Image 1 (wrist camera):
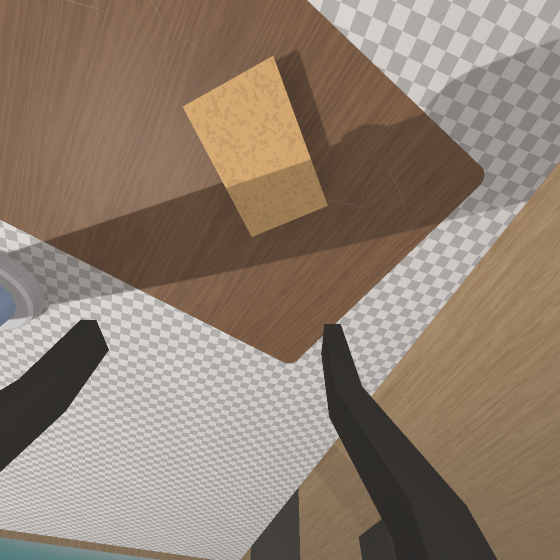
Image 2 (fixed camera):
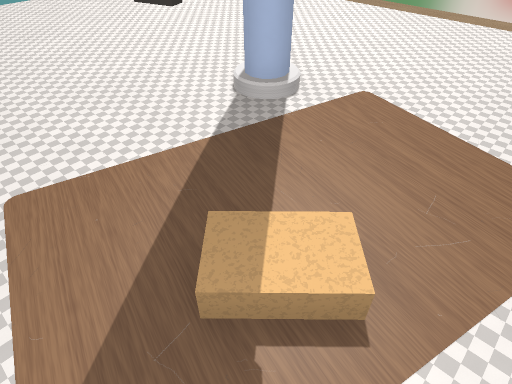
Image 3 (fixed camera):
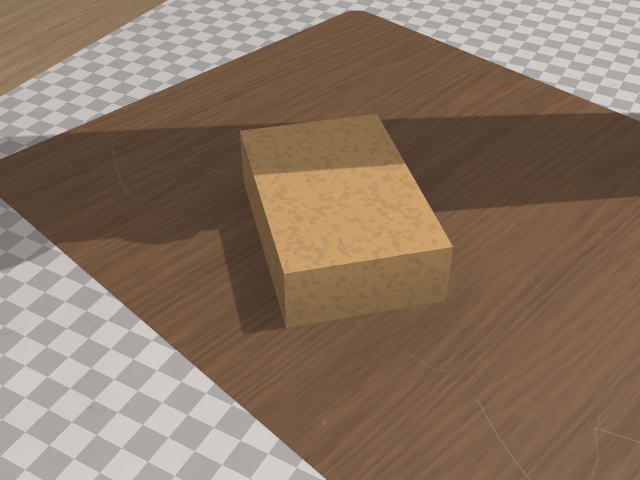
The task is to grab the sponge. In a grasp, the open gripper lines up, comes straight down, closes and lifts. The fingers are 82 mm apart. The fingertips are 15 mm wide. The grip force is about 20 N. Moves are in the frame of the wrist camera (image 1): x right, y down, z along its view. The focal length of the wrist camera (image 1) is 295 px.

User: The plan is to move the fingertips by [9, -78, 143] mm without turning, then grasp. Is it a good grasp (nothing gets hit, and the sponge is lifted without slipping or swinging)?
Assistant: No.

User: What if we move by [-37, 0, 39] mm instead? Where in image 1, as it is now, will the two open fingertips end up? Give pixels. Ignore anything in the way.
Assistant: [75, 321] and [236, 323]

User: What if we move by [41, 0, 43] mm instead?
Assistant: [231, 319] and [389, 322]

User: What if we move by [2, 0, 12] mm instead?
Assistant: [126, 330] and [324, 333]

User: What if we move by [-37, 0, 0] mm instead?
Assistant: [3, 335] and [221, 339]
